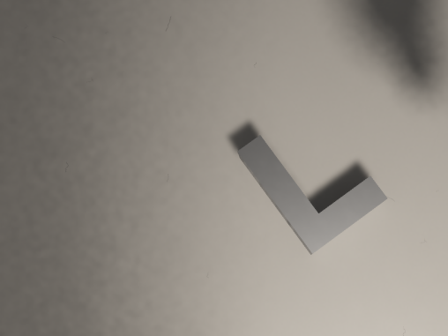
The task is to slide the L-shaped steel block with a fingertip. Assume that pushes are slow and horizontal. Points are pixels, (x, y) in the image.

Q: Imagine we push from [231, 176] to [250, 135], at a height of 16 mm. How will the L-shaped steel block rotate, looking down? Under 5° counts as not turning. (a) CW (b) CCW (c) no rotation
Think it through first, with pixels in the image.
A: In the image, it goes mostly up.
The center of mass is at [307, 200].
The push's line passes left of the center of mass.
Pushing up, left of the center of mass, turns it clockwise.
Answer: a
